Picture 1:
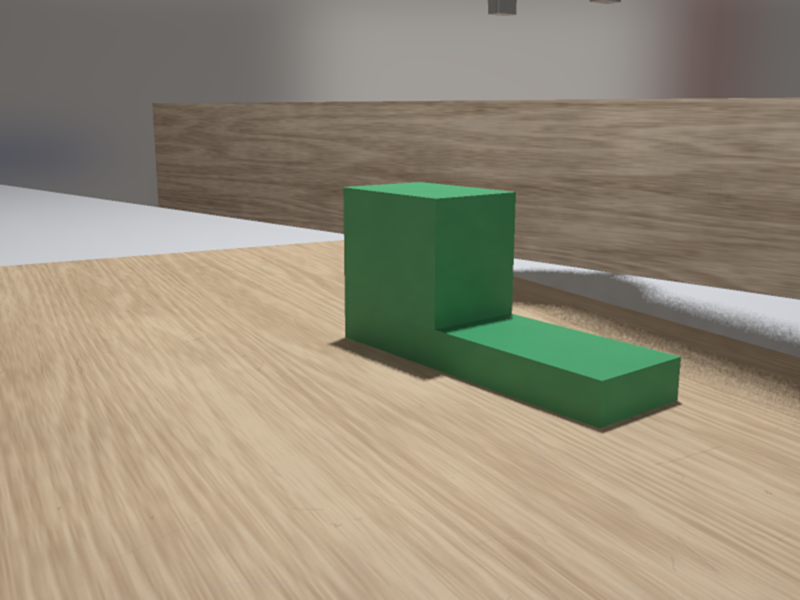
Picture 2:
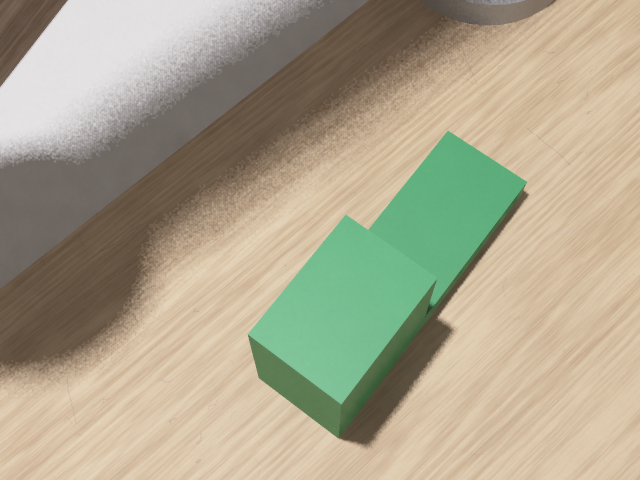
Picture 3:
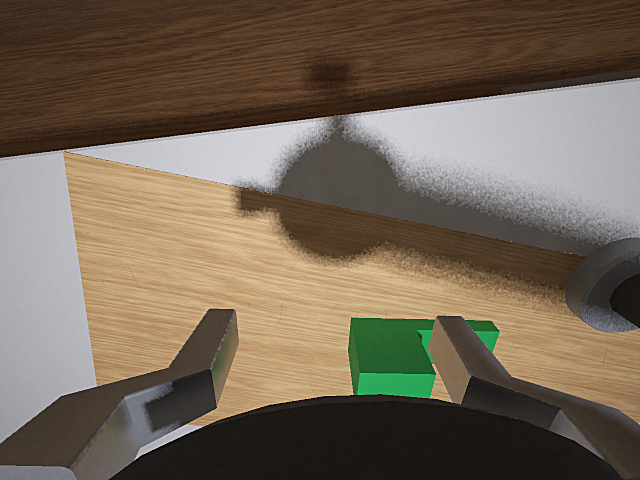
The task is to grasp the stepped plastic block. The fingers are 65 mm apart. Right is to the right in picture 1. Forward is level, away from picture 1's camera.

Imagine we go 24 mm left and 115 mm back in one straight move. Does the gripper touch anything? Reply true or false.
false
